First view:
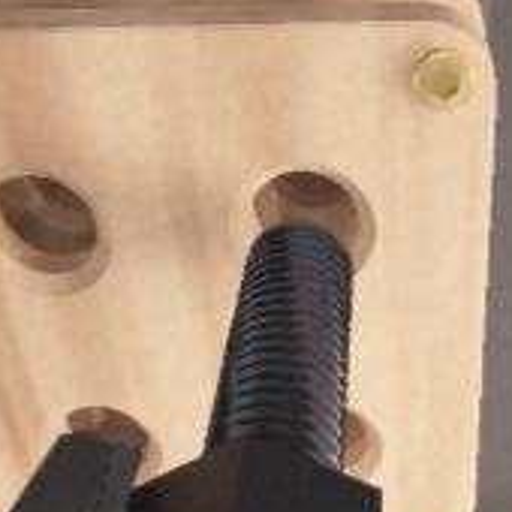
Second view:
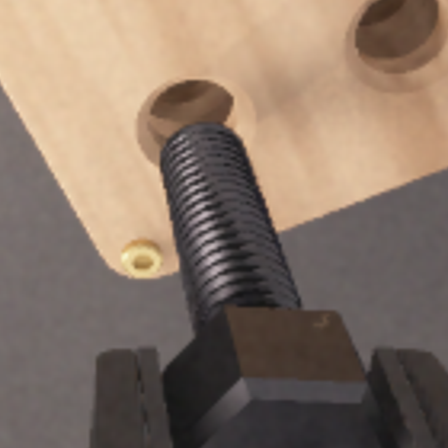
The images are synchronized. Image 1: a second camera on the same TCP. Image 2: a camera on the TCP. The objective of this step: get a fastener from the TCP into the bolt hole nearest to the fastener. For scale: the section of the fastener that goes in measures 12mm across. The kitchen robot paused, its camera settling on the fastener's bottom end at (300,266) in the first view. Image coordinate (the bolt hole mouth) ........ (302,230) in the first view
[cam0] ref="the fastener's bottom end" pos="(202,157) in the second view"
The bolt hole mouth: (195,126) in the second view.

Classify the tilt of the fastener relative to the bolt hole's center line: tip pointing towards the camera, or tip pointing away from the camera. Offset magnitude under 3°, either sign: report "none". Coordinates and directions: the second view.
none
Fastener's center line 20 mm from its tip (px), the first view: (284,378)
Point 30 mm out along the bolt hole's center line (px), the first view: (279,393)
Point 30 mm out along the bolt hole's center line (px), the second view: (234,263)
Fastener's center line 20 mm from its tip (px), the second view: (228,251)
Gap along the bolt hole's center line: 0.78 cm
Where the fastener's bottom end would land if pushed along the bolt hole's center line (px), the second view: (193,127)
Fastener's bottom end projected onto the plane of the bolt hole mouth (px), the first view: (305,230)
